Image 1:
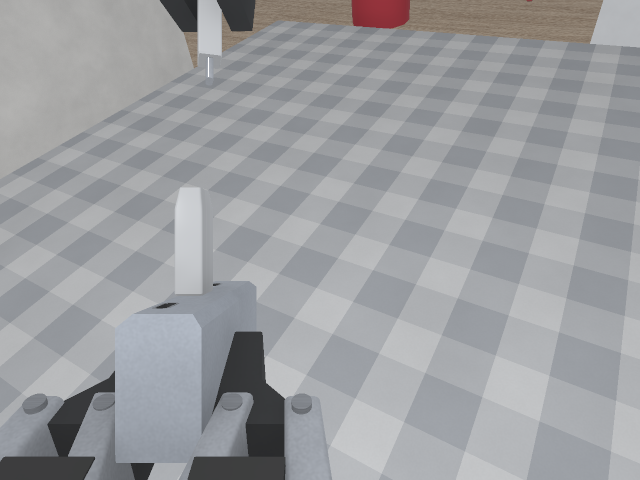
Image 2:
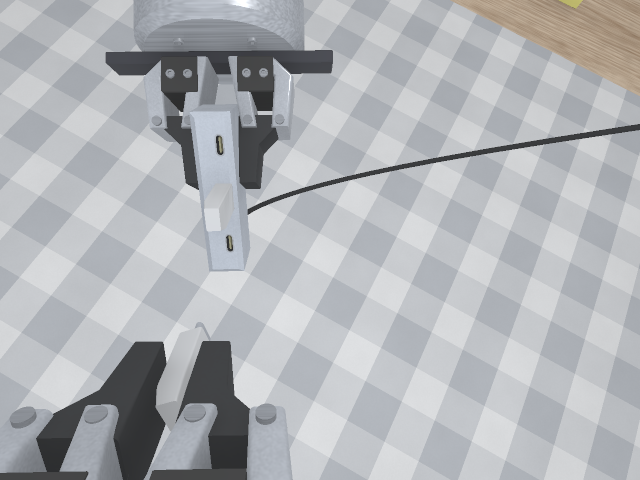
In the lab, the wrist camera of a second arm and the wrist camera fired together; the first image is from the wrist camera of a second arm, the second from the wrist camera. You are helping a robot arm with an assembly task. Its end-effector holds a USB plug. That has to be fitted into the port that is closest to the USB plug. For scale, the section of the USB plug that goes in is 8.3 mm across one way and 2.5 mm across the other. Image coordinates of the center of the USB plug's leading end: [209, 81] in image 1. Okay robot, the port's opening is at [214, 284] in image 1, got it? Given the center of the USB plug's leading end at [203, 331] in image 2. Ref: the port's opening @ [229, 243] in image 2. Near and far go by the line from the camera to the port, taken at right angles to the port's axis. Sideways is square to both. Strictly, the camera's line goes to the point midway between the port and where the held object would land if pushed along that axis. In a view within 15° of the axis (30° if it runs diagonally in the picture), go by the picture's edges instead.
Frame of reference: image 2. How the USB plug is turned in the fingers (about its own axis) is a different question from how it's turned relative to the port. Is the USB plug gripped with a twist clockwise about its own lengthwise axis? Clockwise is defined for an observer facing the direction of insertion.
no
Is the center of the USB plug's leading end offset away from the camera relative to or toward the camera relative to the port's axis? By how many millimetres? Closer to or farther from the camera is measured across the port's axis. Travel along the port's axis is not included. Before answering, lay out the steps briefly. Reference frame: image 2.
Image 2: leading end at [203, 331], port at [229, 243]
Image 1: leading end at [209, 81], port at [214, 284]
Let g be the gap along the axis, d the offset away from image 2's camera, and s the offset to the right in image 2
s ≈ 2.2 mm
In image 2 it looks 30.6 mm out along the axis: 0.43 g + 0.9 d - 0.01 s = 30.6
In image 1 it looks 69.8 mm out along the axis: 0.99 g + 0.08 d + 0.06 s = 69.8
Solving: g = 70.3 mm, d = 0.4 mm
Final answer: away, 0.4 mm
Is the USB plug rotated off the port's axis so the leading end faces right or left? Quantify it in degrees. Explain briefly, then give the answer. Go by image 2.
Leading end at [203, 331]
30 mm back along its center line: [180, 397]
If it were straight, that would be at [180, 397]
The difference has a component of 0.0 px left
At about 3.76 px/mm, that's 0.0 / 3.76 = 0.0 mm
Its tail end leans asin(0.0 / 30) = 0° that way
Final answer: 0°
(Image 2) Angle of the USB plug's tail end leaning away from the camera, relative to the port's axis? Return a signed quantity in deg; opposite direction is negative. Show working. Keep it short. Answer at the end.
Leading end at [203, 331]
30 mm back along its center line: [180, 397]
If it were straight, that would be at [180, 397]
The difference has a component of 0.0 px away from the camera
At about 2.84 px/mm, that's 0.0 / 2.84 = 0.0 mm
Its tail end leans asin(0.0 / 30) = 0° that way
Final answer: 0
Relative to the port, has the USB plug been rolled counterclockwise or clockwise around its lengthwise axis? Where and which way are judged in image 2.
counterclockwise
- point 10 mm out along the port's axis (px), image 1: [214, 255]
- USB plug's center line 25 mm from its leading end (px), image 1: [209, 9]
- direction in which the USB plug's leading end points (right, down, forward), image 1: [0.00, 1.00, 0.00]
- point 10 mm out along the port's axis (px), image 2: [226, 252]
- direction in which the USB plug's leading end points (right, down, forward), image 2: [-0.04, -0.40, 0.92]
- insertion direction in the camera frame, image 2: [-0.04, -0.40, 0.92]
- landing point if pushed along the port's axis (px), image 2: [233, 245]
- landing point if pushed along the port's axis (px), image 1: [209, 284]
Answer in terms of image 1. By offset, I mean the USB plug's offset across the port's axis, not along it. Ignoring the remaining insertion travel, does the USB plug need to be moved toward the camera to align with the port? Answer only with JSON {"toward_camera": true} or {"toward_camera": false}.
{"toward_camera": true}
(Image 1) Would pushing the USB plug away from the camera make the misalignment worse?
Yes
